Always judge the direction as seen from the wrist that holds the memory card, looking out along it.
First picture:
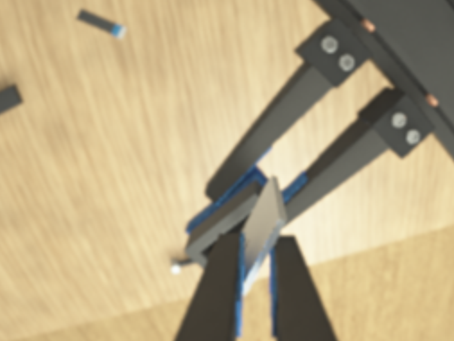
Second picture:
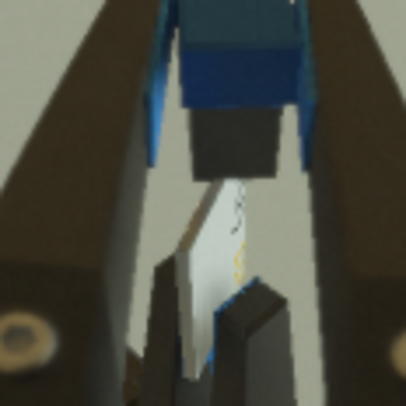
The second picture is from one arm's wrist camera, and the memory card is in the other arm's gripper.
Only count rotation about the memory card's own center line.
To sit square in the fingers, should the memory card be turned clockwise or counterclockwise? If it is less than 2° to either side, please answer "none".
Counterclockwise
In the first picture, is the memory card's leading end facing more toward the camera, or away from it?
Away
